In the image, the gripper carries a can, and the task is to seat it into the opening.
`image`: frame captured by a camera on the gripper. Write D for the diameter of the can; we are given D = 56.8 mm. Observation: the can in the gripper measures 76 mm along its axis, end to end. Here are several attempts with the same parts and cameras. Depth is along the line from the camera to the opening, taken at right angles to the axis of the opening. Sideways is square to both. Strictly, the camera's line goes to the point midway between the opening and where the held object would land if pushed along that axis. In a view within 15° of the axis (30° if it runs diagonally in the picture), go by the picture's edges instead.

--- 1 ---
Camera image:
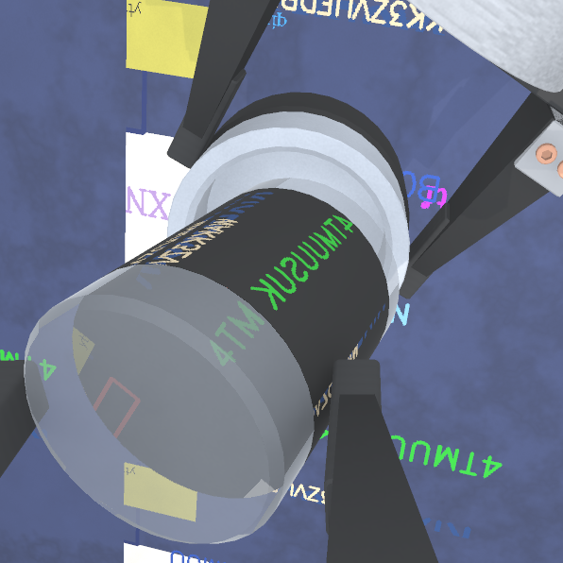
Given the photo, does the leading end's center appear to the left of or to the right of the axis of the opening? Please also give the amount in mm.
6.7 mm right
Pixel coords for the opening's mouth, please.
(288, 249)

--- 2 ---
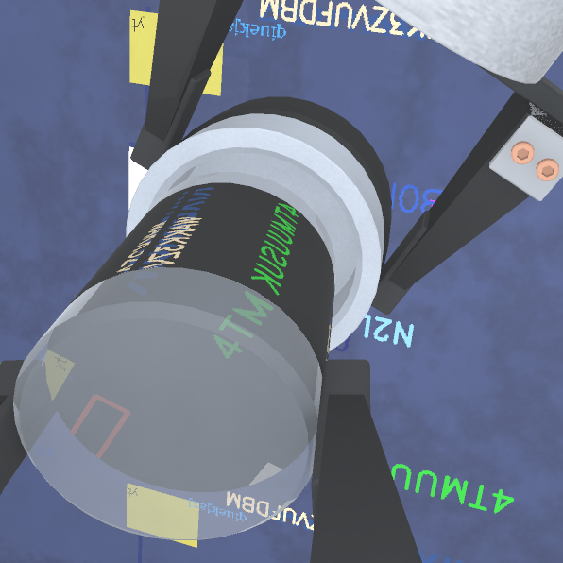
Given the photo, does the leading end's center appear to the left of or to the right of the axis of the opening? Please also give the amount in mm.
2.7 mm left
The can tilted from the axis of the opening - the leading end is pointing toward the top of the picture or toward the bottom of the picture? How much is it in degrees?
4 degrees up
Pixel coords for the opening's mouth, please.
(252, 258)

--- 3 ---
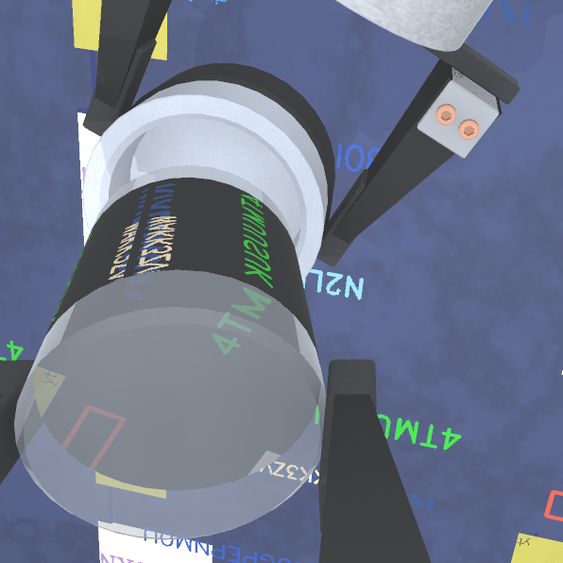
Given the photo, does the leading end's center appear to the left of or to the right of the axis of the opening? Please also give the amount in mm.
4.0 mm right
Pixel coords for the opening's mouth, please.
(204, 217)

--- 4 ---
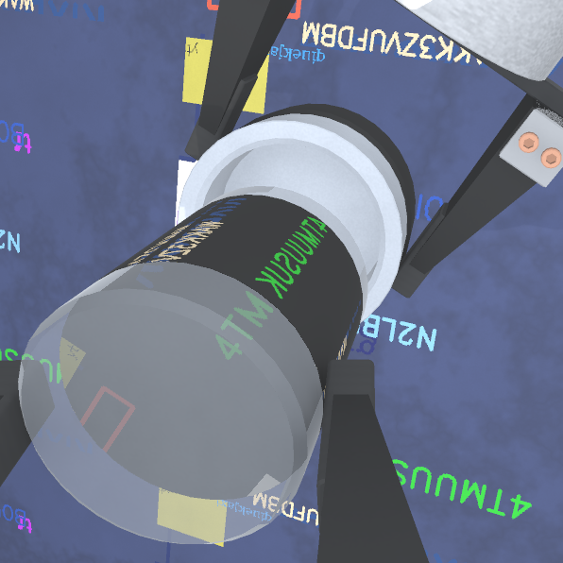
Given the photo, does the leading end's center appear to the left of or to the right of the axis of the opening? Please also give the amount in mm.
2.9 mm right
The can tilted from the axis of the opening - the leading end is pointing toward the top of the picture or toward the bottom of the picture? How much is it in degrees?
3 degrees up
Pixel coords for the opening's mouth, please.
(287, 238)

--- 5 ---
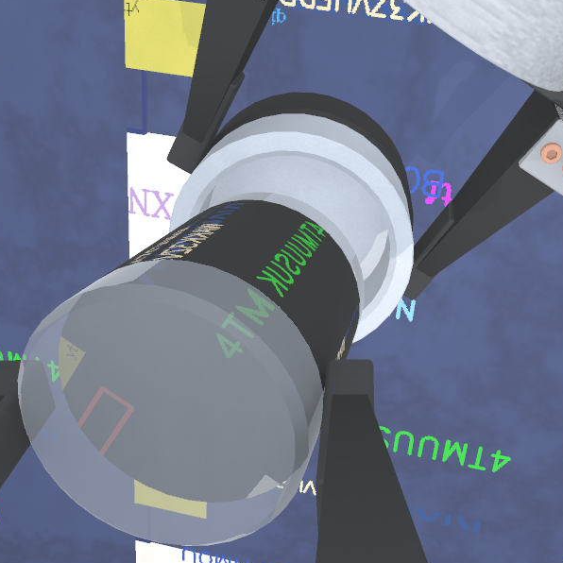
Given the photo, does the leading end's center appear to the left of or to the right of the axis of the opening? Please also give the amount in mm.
3.8 mm left
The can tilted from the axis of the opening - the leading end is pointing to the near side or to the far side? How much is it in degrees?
4 degrees to the far side
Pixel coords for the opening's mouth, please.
(291, 254)

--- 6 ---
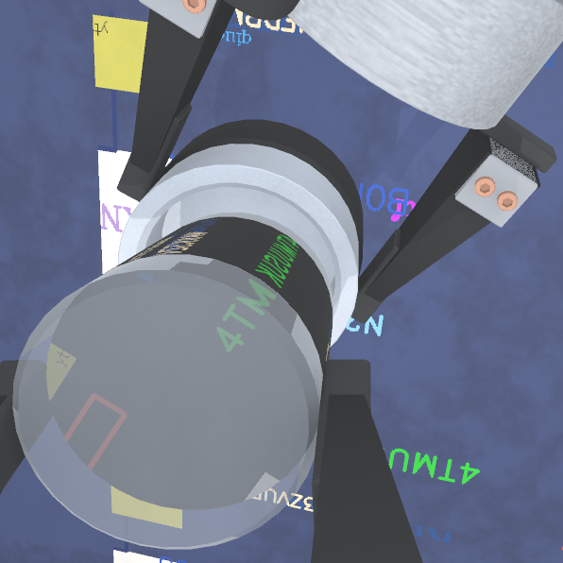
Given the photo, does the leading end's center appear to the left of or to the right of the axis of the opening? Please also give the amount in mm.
2.7 mm right
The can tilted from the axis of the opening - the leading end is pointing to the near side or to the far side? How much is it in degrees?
12 degrees to the far side
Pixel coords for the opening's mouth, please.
(238, 281)

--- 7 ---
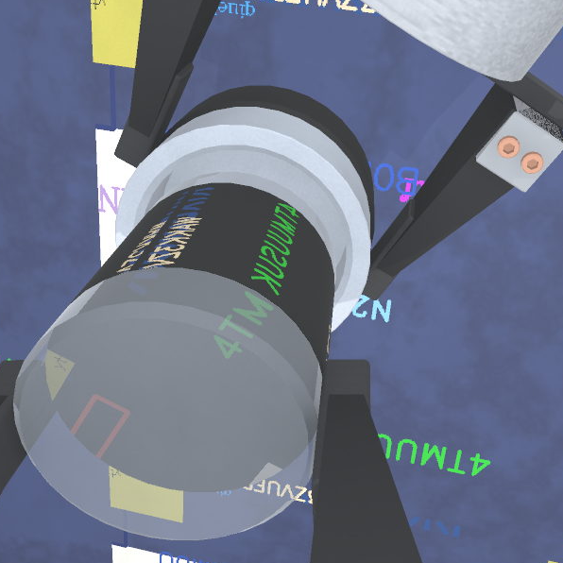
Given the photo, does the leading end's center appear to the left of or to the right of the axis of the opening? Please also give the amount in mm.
0.0 mm
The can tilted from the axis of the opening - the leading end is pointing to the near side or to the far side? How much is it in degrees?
0 degrees
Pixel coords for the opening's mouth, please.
(243, 252)

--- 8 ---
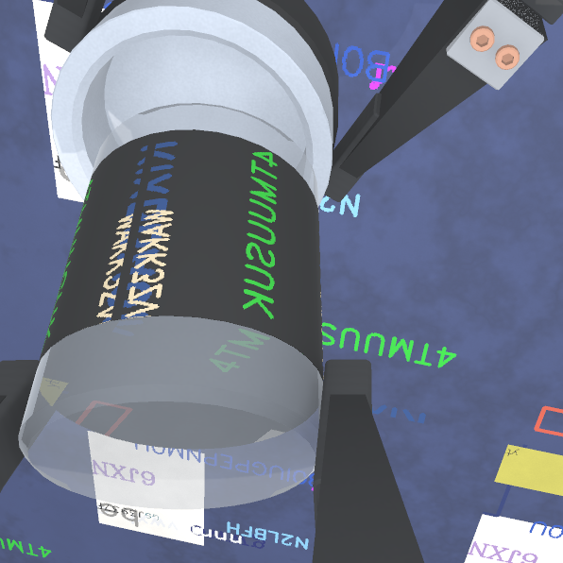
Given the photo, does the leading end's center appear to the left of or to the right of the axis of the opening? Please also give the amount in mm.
7.0 mm right
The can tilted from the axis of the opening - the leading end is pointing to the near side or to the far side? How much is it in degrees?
12 degrees to the near side
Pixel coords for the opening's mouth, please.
(195, 151)
